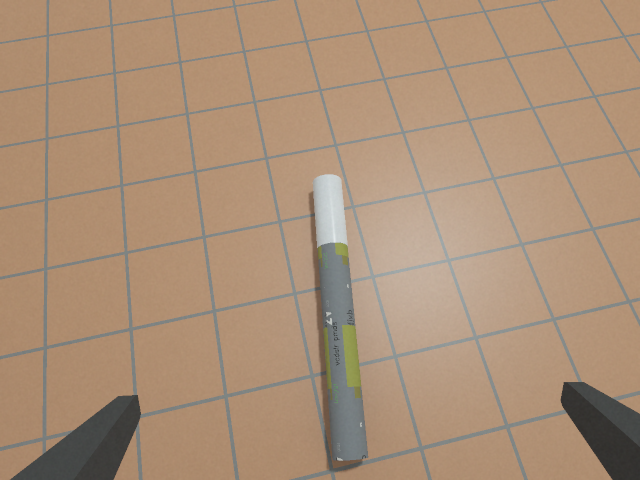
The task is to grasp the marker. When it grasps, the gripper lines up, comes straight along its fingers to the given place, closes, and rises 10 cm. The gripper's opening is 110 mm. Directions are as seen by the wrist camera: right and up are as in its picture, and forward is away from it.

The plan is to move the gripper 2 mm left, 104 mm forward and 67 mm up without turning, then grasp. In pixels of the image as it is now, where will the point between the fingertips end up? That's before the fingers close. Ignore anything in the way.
(333, 188)

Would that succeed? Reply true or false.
false
